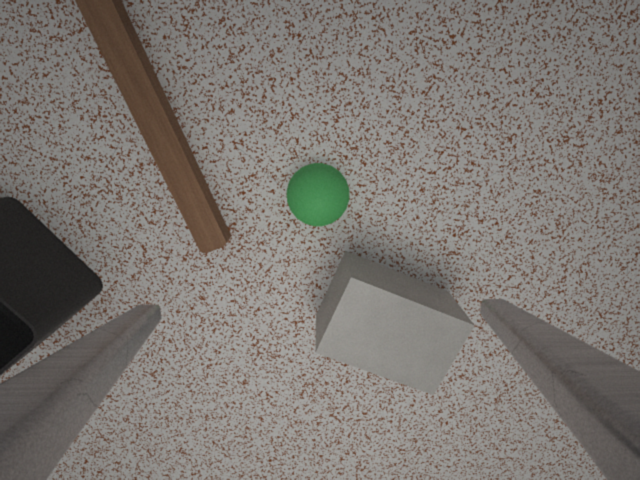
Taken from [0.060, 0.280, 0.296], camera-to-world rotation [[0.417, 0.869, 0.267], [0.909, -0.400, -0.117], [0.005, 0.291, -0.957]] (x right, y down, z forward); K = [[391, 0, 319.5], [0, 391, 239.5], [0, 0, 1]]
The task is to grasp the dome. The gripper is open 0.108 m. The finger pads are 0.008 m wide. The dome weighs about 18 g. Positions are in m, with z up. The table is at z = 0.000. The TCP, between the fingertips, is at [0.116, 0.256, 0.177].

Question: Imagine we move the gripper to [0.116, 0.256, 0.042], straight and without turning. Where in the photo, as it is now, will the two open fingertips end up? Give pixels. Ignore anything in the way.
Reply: [238, 217] and [400, 215]

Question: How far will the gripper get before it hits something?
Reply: All the way
